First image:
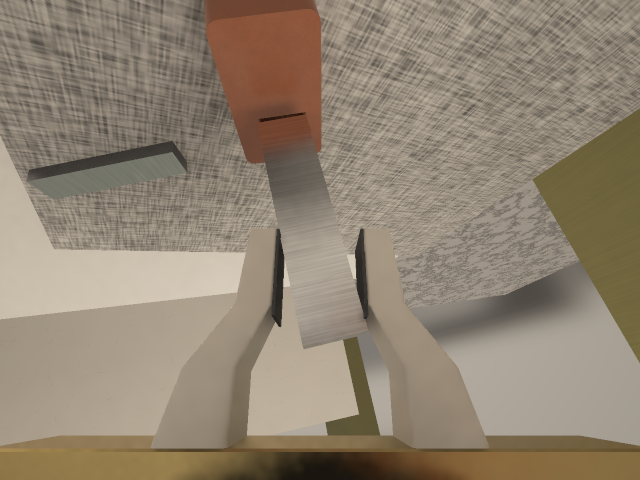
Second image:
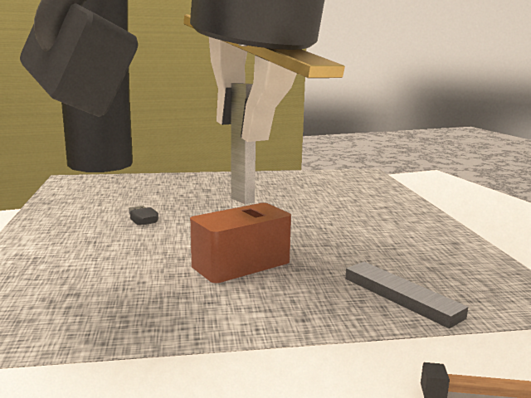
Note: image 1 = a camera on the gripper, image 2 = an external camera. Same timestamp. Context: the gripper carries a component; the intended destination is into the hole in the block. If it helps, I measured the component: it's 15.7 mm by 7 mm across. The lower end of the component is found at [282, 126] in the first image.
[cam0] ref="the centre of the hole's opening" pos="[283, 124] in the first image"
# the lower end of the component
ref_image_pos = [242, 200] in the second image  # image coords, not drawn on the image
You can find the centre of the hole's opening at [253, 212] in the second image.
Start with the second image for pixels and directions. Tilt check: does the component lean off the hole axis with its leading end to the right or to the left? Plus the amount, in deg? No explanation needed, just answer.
0°

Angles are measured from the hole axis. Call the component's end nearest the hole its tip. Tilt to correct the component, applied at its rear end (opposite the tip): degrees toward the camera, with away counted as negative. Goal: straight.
3°

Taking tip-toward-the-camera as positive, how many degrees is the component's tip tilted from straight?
3 degrees

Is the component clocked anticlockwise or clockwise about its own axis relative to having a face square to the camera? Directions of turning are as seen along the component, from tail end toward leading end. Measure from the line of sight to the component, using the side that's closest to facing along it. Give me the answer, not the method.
anticlockwise

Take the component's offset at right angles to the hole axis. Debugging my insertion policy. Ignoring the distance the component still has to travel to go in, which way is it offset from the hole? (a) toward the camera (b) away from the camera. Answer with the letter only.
a

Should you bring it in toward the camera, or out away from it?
Out away from it
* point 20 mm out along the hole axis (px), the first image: [292, 168]
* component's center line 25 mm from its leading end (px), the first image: [298, 190]
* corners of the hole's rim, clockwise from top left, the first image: [259, 119], [305, 113], [306, 128], [263, 135]
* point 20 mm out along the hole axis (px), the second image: [253, 181]
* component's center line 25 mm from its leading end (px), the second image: [242, 159]
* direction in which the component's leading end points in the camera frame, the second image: [-0.02, 0.97, 0.25]
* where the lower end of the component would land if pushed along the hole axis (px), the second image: [242, 215]
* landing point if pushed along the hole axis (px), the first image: [278, 106]

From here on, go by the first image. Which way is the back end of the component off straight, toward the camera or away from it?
Away from the camera, by 2°.

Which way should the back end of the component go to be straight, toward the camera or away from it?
Toward the camera, by 2°.

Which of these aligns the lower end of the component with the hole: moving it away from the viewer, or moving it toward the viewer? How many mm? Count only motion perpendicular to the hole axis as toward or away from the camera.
8.3 mm away

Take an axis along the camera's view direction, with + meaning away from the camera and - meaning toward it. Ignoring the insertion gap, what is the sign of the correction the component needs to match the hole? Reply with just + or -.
+
